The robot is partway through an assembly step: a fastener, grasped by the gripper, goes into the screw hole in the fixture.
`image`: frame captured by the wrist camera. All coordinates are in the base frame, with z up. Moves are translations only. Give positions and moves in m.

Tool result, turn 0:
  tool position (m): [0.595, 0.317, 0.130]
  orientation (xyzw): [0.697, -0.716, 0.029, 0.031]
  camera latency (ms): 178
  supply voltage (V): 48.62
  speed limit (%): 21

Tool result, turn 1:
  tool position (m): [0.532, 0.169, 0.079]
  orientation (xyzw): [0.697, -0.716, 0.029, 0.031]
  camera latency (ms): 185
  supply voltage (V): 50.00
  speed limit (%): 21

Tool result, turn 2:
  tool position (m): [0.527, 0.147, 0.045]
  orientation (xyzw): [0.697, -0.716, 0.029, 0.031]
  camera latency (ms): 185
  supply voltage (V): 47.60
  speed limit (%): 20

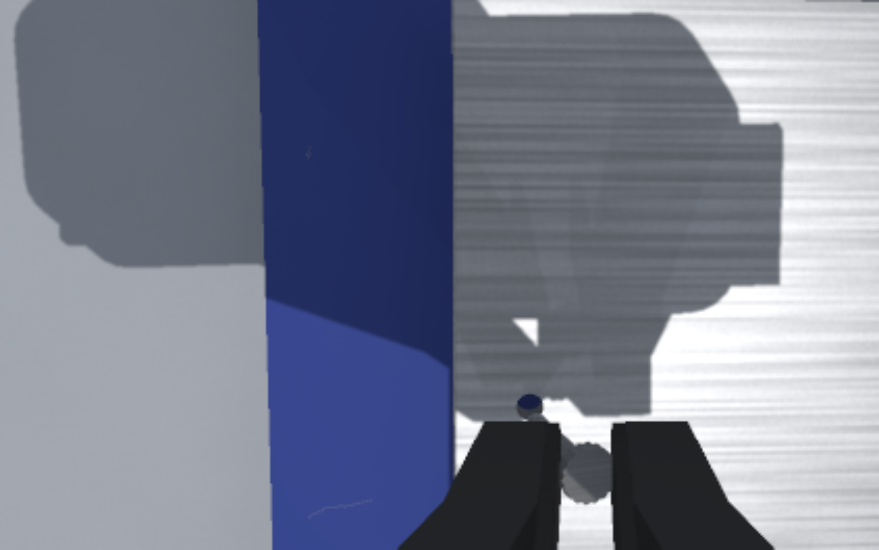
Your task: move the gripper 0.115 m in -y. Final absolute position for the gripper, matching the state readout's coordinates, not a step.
[0.527, 0.032, 0.045]
